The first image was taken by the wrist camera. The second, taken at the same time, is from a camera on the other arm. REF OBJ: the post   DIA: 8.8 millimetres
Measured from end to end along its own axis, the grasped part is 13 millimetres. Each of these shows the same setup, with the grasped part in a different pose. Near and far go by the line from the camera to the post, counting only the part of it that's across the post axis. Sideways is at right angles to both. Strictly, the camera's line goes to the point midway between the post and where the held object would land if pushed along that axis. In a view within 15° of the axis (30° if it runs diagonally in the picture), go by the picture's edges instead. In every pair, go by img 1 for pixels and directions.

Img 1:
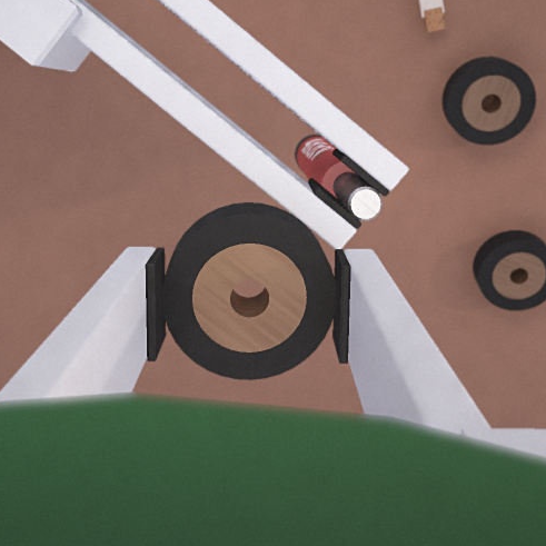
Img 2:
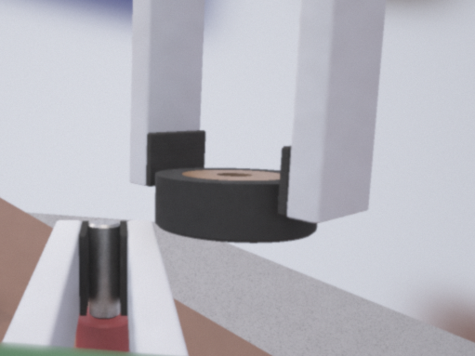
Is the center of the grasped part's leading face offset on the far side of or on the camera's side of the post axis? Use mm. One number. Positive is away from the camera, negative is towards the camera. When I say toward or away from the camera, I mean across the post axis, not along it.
6.0
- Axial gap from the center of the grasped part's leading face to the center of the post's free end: 1.3 mm

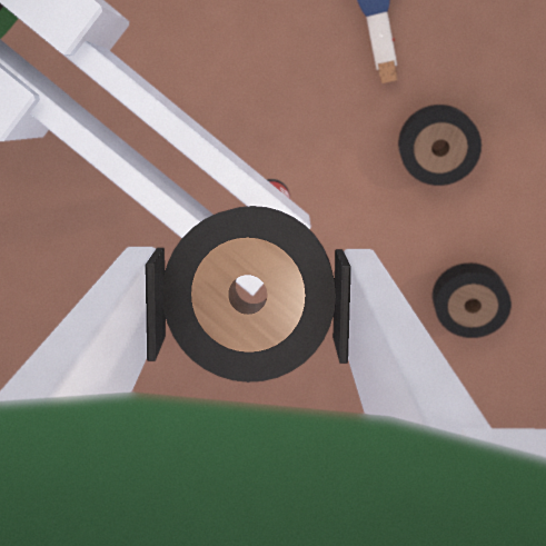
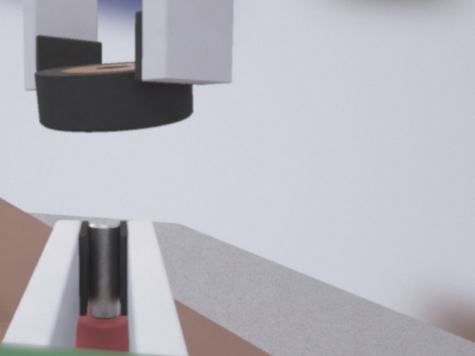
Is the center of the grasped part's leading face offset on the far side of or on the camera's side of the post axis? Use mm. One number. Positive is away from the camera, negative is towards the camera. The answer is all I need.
-0.2
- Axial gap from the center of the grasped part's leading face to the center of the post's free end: 28.7 mm

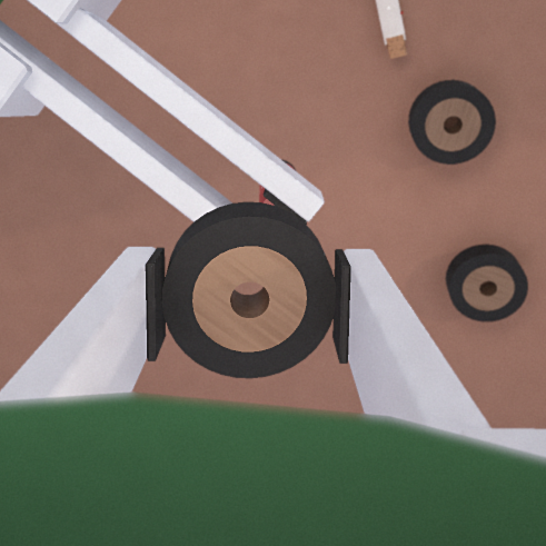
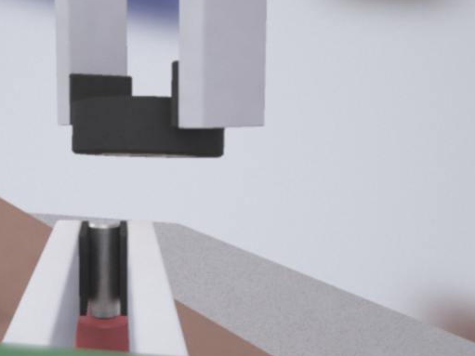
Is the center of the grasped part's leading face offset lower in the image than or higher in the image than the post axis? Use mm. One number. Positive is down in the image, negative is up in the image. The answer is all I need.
6.7
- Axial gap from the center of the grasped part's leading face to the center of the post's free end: 18.7 mm

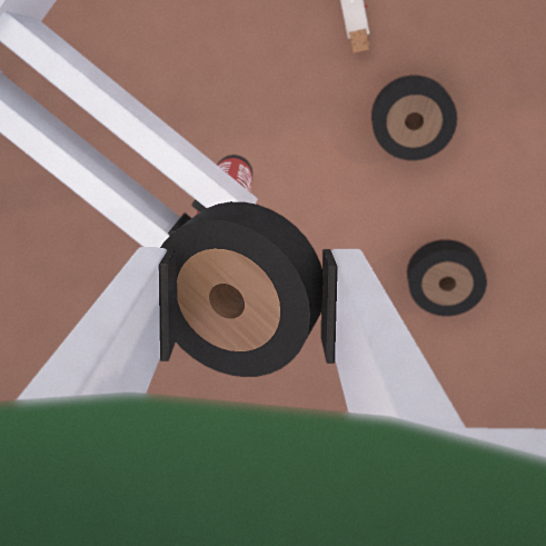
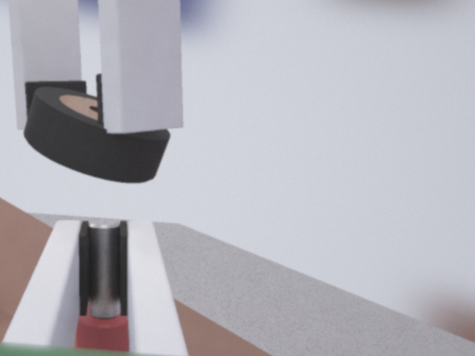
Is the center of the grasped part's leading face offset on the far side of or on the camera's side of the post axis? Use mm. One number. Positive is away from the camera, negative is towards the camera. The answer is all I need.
0.8
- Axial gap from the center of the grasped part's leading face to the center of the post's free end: 18.2 mm

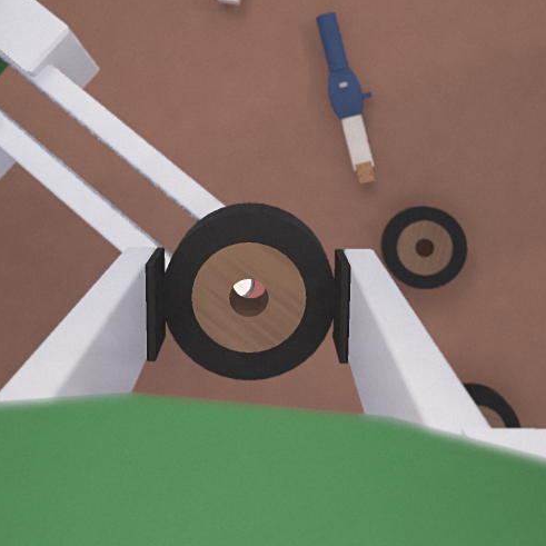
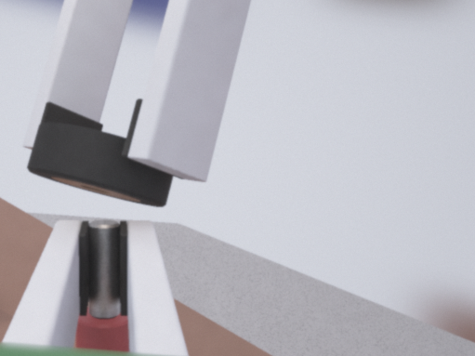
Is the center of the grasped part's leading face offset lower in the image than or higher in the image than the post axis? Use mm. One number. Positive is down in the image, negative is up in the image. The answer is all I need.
-0.1
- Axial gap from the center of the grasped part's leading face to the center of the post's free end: 8.7 mm

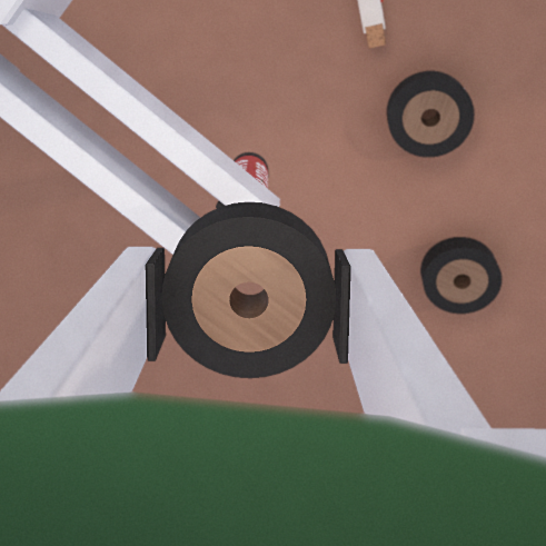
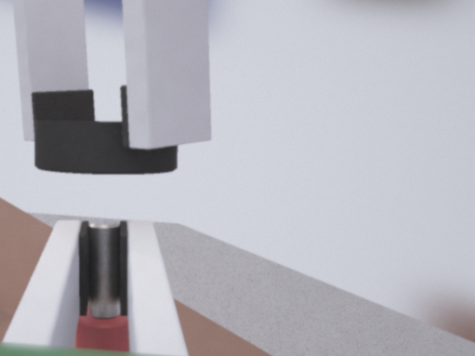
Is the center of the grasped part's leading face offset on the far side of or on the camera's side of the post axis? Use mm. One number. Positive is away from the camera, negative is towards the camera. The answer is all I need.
3.0
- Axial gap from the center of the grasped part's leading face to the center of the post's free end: 14.5 mm
